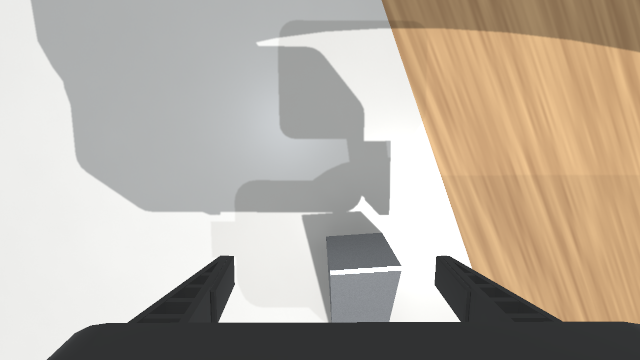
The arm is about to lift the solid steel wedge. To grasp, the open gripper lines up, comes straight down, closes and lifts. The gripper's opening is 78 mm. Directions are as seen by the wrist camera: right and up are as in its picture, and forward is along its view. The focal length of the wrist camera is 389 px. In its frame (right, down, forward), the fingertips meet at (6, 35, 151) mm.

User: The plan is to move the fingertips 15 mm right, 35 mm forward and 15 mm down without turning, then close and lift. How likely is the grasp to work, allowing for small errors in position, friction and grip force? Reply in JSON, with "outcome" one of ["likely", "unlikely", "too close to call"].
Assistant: {"outcome": "likely"}

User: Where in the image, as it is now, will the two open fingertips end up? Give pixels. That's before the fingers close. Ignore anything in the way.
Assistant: (282, 284) and (445, 284)
